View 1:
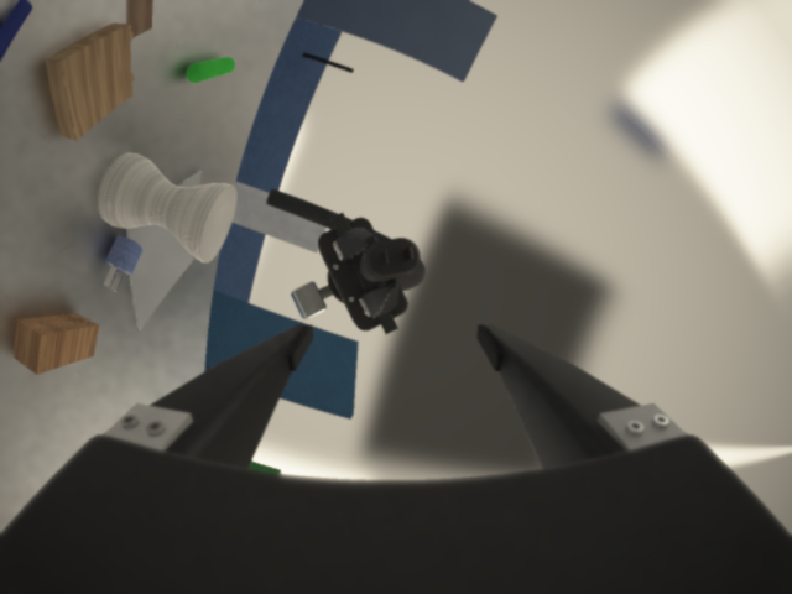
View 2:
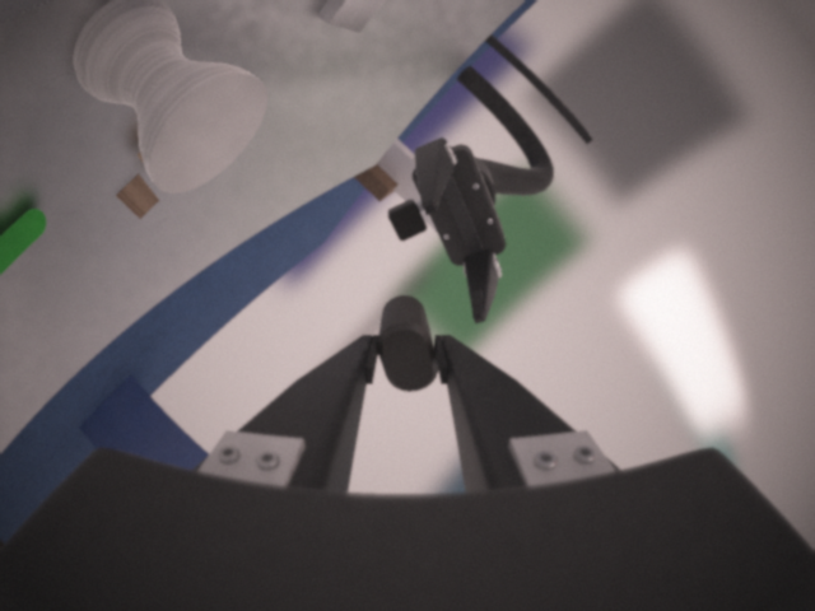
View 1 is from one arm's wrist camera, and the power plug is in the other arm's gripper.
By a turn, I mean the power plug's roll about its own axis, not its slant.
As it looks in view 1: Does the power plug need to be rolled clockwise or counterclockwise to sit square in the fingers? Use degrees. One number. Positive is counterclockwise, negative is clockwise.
15
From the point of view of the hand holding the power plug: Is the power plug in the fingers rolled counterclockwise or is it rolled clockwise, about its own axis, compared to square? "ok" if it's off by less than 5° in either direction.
Counterclockwise
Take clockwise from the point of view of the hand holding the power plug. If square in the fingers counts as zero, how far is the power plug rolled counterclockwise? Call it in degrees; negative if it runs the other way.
15
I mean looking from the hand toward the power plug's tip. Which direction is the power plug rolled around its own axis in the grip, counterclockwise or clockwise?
Counterclockwise
